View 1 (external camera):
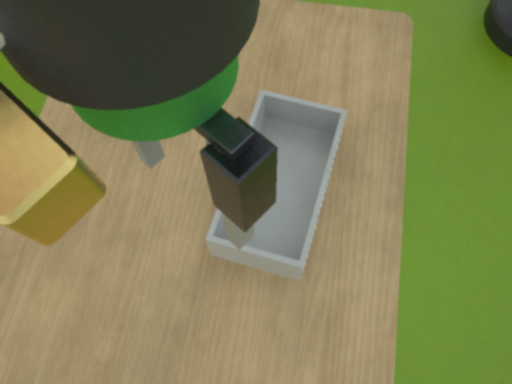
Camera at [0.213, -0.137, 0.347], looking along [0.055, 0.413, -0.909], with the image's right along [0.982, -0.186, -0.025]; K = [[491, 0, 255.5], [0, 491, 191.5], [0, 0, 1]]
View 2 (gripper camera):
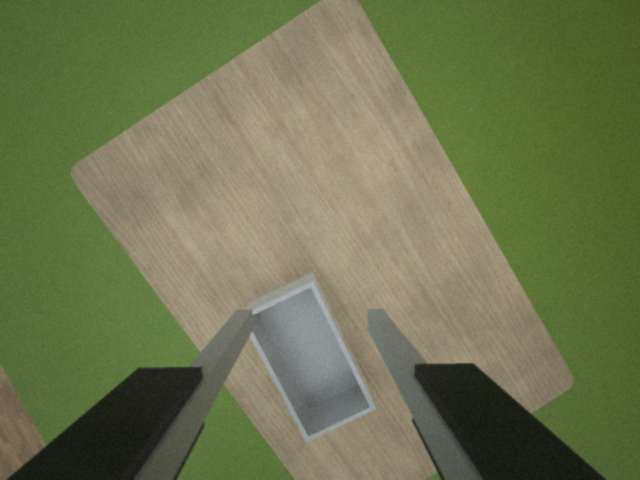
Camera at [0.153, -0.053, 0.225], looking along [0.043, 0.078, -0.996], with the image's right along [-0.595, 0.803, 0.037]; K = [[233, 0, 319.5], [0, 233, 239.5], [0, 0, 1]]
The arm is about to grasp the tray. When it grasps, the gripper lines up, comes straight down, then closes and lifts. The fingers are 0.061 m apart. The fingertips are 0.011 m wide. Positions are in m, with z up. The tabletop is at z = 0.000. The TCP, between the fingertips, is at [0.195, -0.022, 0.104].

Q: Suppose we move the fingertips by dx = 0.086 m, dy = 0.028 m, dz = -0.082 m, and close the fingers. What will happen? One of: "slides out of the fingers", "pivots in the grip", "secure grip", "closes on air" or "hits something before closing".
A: secure grip

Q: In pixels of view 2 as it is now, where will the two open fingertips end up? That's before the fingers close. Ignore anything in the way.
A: [245, 373] and [313, 372]
